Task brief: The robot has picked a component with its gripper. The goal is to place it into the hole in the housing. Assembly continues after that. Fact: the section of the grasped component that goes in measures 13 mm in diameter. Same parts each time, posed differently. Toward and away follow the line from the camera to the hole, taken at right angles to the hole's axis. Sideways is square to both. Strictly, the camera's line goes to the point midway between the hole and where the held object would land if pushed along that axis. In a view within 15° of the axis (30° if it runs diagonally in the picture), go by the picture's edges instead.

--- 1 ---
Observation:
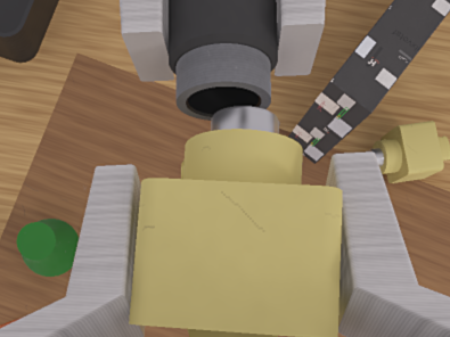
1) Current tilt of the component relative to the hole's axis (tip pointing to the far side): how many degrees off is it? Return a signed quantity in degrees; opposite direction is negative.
0
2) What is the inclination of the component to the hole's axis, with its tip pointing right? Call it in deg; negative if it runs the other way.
+4
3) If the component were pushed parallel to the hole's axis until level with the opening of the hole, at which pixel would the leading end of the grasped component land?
x=244, y=102
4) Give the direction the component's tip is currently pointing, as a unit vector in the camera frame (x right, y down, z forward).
[0.07, -0.99, 0.14]

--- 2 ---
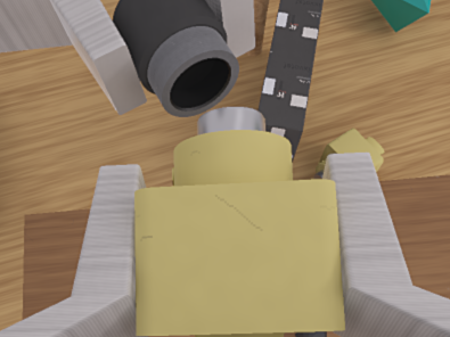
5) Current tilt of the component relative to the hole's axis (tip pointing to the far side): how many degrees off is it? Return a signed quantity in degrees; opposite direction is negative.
-7
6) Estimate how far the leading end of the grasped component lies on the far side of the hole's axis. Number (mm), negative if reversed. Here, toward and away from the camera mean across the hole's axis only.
-5
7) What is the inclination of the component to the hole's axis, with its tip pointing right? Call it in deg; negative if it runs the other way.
+28
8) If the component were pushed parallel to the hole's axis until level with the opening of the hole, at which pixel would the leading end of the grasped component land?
x=198, y=69
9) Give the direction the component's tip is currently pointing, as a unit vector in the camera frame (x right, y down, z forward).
[-0.03, -0.99, 0.14]

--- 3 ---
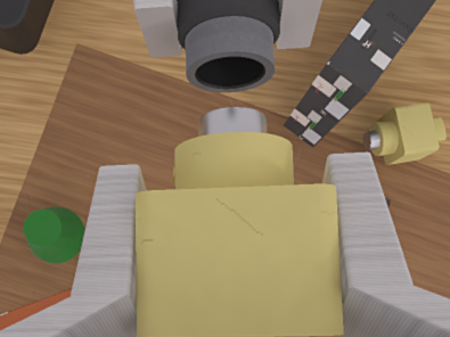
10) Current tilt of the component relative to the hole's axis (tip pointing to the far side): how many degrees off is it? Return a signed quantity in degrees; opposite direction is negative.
-1
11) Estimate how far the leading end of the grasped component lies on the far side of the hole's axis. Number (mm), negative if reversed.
-6
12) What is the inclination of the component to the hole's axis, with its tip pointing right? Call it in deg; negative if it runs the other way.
0
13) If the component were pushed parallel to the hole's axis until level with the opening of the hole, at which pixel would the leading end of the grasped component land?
x=229, y=58
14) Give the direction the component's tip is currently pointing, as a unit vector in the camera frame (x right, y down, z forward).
[-0.02, -0.99, 0.11]

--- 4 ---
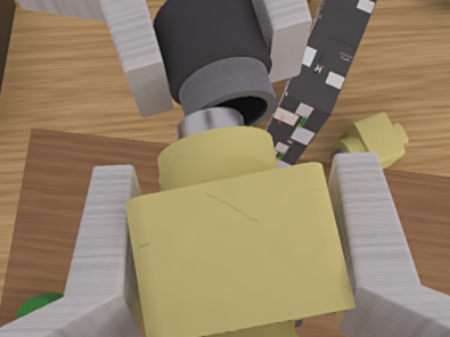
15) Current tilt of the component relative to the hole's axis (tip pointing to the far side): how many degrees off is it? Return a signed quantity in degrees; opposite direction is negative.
-1
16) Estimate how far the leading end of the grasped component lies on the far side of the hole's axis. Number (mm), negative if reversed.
-3
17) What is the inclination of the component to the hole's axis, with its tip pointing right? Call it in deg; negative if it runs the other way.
+5
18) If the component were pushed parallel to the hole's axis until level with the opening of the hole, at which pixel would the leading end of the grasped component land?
x=207, y=117
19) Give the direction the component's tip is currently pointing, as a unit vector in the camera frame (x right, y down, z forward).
[-0.18, -0.97, 0.19]

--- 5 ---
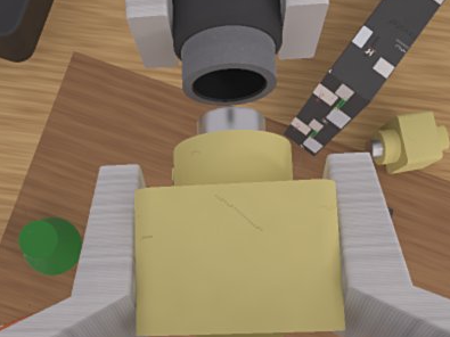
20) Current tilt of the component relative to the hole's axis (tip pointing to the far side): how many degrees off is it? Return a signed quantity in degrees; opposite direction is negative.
0
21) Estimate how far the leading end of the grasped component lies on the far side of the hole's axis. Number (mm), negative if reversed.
0
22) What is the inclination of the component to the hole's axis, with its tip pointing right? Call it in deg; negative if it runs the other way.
0
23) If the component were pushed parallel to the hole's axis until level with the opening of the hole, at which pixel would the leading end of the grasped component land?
x=229, y=86
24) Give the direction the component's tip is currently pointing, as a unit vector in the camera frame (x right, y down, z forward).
[-0.03, -0.99, 0.14]
